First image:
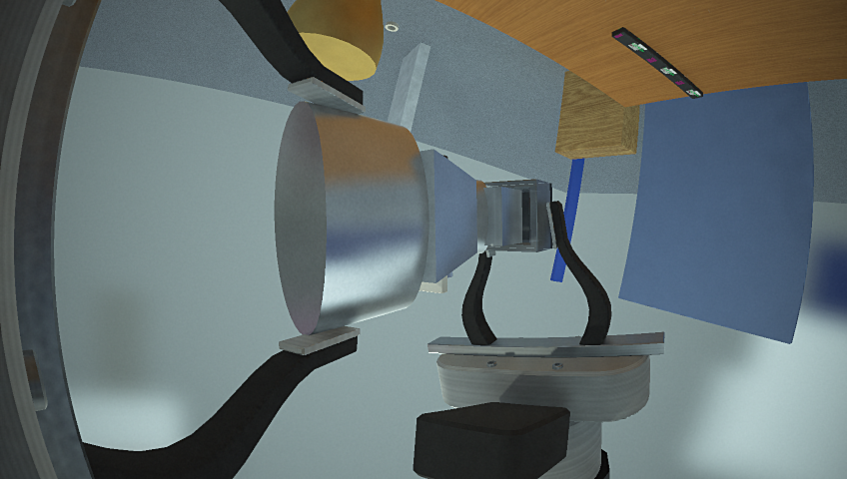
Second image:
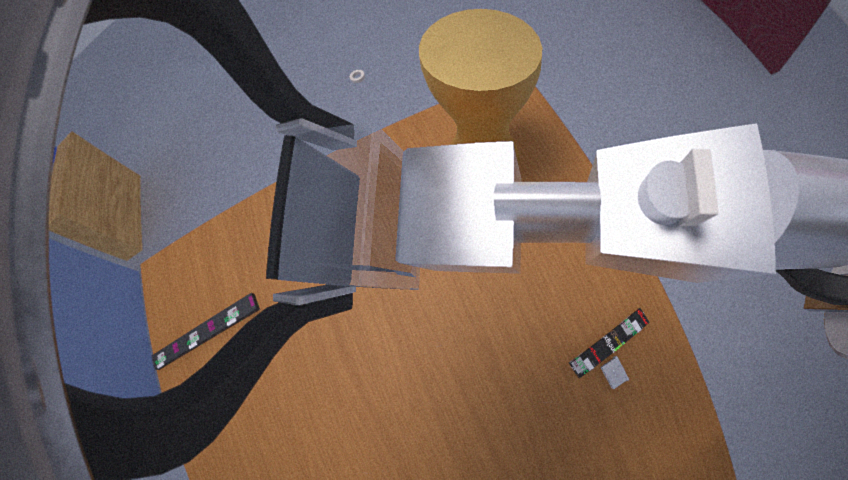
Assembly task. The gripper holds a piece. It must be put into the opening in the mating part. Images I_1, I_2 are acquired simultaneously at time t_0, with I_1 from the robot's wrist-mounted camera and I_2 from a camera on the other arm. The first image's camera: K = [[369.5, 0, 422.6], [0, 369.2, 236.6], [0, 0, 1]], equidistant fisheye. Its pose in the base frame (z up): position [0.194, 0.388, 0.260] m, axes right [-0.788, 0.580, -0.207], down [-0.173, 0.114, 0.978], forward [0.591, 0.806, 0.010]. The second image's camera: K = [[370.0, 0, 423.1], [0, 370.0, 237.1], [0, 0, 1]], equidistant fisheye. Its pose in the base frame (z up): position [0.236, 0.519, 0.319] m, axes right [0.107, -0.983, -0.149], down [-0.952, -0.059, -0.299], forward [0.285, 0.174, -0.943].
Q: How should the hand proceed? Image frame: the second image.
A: It's lined up and straight, so slide it straight in.
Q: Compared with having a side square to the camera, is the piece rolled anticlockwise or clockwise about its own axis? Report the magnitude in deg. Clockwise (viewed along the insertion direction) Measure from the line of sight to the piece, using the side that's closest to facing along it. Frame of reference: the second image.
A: Clockwise, 12°
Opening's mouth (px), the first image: (504, 216)
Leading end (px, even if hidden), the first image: (499, 216)
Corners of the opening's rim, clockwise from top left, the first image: (481, 191), (527, 188), (528, 242), (481, 241)
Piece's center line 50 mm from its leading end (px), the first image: (432, 216)
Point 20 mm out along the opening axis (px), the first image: (483, 215)
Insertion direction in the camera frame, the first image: [0.61, -0.05, 0.79]
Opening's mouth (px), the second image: (399, 217)
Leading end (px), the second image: (417, 215)
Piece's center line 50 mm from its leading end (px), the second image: (657, 216)
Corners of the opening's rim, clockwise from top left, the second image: (382, 148), (420, 181), (414, 273), (372, 265)
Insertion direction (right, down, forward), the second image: [-0.95, -0.01, 0.33]
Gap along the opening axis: 4 mm
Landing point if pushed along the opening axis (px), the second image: (399, 216)
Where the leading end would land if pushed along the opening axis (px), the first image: (503, 216)
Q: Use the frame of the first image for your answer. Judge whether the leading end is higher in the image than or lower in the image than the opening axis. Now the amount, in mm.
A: 0 mm
